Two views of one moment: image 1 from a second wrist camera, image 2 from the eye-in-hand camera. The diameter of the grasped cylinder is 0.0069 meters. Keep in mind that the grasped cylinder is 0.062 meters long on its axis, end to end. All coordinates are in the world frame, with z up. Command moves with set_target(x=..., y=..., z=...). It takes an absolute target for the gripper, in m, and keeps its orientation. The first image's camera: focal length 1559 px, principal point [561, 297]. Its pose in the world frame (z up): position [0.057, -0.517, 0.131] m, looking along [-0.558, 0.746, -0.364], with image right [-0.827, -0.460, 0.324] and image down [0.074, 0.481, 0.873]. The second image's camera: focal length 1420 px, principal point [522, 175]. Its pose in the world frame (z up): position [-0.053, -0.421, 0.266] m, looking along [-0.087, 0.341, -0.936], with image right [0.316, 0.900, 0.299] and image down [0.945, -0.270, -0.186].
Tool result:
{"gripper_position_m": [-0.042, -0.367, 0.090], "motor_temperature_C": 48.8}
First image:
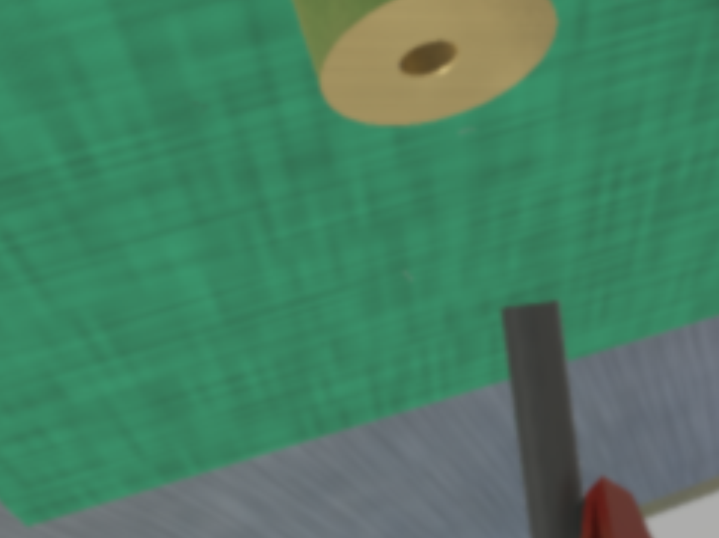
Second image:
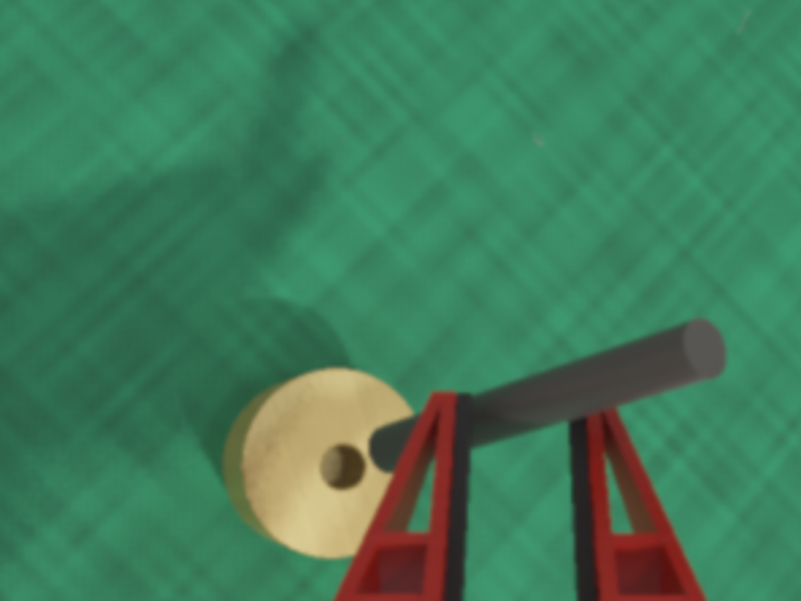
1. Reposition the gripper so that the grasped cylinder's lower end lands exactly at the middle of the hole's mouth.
set_target(x=-0.040, y=-0.368, z=0.056)
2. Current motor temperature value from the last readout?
48.8 C
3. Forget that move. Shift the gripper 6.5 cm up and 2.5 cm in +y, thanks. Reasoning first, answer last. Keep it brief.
Now at [-0.042, -0.367, 0.090]
Move by [0.000, 0.025, 0.065]
x: -0.042 + 0.000 = -0.042
y: -0.367 + 0.025 = -0.342
z: 0.090 + 0.065 = 0.155
Final answer: set_target(x=-0.042, y=-0.342, z=0.155)
